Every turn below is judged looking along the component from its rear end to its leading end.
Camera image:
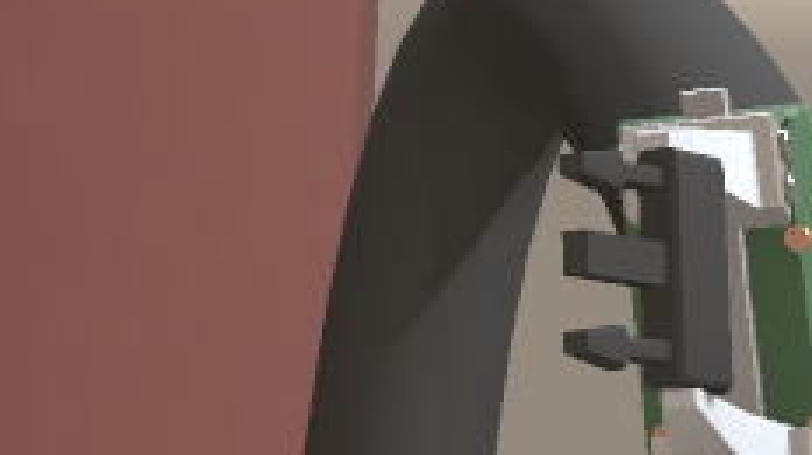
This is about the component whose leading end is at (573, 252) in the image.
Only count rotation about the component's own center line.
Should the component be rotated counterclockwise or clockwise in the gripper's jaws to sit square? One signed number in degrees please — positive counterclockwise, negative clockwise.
-5

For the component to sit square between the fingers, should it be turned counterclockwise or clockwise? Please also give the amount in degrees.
clockwise, 5°
